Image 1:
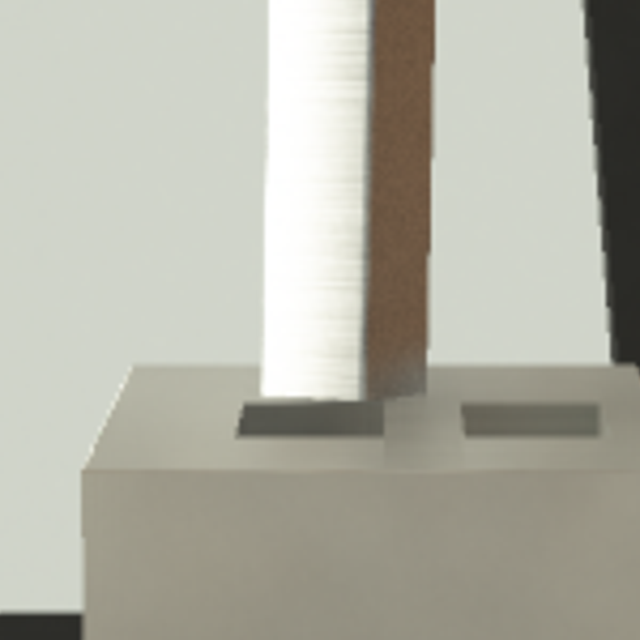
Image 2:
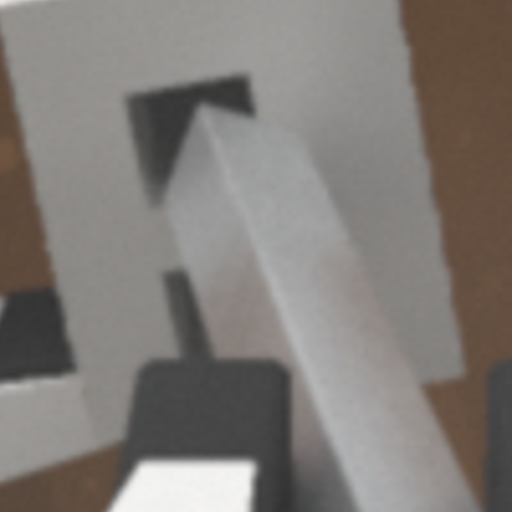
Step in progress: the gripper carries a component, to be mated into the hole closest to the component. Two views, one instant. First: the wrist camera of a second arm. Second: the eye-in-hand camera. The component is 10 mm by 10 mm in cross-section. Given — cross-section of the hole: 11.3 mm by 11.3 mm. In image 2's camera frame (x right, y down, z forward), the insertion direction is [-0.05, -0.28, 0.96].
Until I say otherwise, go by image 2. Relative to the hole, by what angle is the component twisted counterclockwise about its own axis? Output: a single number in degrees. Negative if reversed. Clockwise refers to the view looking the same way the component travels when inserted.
-31
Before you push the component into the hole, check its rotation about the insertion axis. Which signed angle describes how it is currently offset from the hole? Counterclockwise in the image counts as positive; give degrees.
-31°
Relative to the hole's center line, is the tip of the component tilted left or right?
left
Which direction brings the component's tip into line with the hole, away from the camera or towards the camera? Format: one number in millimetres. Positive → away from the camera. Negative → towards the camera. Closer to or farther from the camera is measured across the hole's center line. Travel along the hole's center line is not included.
-2.0
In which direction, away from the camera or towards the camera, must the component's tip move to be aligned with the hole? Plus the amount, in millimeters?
2.0 mm towards
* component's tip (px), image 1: (344, 393)
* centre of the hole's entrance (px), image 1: (311, 419)
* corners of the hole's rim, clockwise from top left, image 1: (244, 402), (383, 402), (383, 436), (235, 436)
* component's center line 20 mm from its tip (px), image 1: (350, 142)
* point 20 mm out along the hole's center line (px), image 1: (310, 167)
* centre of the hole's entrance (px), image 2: (197, 142)
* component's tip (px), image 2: (232, 168)
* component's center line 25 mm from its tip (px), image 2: (277, 280)
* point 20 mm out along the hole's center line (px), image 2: (196, 229)
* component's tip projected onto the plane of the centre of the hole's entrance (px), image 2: (232, 162)
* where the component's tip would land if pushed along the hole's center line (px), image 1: (344, 411)
